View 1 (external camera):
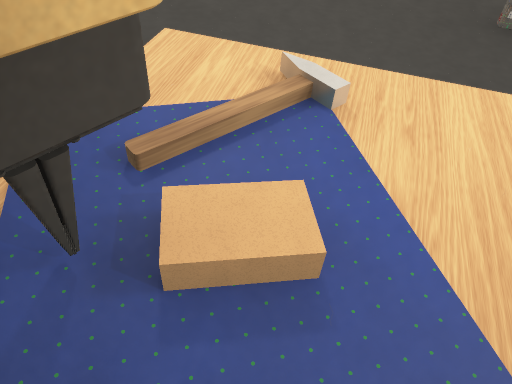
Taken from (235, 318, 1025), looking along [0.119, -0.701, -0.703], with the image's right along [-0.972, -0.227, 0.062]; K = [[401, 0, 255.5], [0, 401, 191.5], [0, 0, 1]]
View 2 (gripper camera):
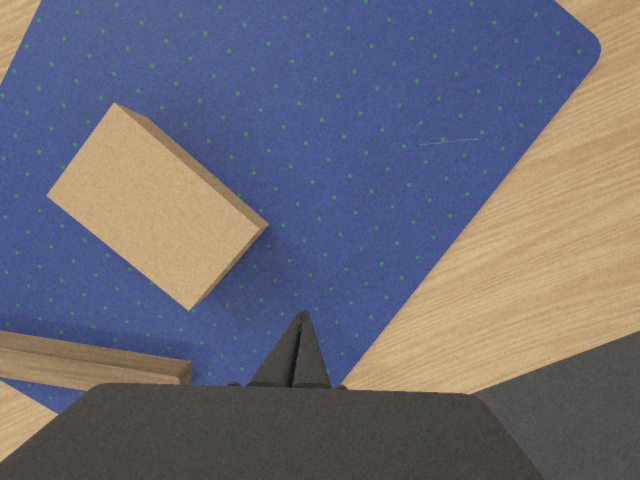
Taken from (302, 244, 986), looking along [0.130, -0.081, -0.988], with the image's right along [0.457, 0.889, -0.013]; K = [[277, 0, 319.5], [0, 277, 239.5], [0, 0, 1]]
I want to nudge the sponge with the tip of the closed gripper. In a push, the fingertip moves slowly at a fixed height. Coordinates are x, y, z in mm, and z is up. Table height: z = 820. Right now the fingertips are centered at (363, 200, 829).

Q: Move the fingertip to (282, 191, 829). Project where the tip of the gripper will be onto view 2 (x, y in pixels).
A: (224, 207)

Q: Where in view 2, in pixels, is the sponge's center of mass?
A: (167, 211)

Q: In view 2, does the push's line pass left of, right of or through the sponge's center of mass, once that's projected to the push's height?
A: Right of it

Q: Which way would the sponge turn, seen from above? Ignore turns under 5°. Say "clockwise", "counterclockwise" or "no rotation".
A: counterclockwise
